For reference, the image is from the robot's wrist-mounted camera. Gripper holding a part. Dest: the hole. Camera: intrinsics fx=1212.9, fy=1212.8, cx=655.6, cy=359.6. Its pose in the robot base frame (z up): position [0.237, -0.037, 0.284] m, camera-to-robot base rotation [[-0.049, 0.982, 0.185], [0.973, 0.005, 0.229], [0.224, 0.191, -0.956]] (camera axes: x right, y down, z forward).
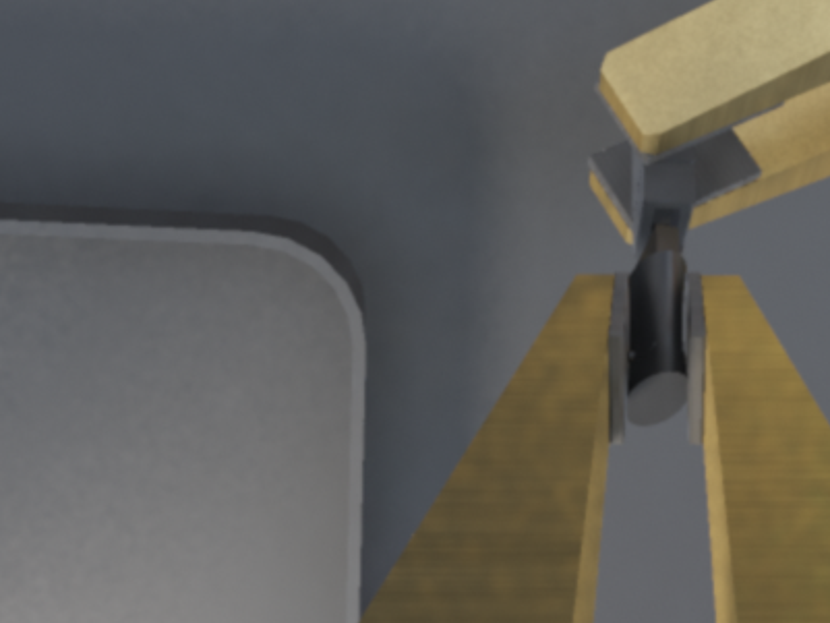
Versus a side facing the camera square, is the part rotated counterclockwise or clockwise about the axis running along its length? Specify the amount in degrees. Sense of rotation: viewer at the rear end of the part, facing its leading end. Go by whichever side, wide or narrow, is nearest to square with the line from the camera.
17° clockwise

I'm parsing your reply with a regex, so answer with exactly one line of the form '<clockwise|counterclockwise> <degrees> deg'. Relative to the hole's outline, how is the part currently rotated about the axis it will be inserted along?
clockwise 10 deg

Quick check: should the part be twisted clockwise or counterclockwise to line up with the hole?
counterclockwise

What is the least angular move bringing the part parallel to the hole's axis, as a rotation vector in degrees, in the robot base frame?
[0, 4, 1]

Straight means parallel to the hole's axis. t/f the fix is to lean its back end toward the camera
false

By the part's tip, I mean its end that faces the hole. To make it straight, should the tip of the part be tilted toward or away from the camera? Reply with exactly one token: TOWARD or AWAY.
TOWARD

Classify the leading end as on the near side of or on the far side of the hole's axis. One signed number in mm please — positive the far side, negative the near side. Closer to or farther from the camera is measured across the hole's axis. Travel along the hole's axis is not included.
-1.8

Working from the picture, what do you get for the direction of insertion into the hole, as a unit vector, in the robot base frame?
[-0.82, 0.07, -0.57]

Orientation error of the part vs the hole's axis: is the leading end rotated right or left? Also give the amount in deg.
0°

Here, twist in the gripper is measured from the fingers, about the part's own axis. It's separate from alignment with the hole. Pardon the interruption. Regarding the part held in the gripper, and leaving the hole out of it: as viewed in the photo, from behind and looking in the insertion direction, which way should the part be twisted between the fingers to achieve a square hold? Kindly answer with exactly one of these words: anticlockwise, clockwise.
anticlockwise

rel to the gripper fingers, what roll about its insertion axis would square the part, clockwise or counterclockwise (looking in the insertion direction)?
counterclockwise
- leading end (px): (654, 249)
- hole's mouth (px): (663, 232)
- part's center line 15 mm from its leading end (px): (655, 331)
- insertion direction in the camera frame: [-0.02, -0.91, 0.41]
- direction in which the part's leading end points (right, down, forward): [-0.01, -0.88, 0.48]
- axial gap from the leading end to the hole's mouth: 4.1 mm
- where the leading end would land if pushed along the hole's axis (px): (653, 227)
